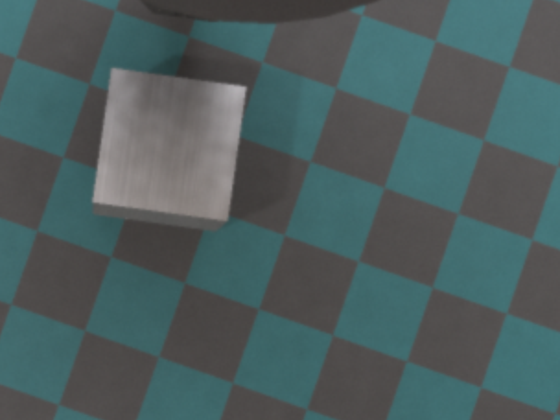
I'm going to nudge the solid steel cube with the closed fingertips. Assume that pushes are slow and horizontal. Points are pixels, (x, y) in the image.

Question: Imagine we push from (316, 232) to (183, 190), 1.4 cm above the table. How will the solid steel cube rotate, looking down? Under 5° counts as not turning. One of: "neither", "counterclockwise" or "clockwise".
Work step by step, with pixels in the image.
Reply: In the image, it goes mostly left.
The center of mass is at (166, 153).
The push's line passes below the center of mass.
Pushing left, below the center of mass, turns it clockwise.
Answer: clockwise
